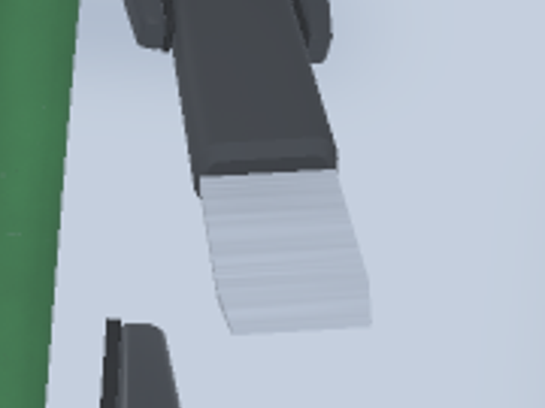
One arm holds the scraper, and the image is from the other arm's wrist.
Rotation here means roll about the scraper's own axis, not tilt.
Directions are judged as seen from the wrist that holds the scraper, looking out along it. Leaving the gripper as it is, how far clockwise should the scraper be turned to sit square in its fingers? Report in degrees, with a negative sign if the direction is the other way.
-10
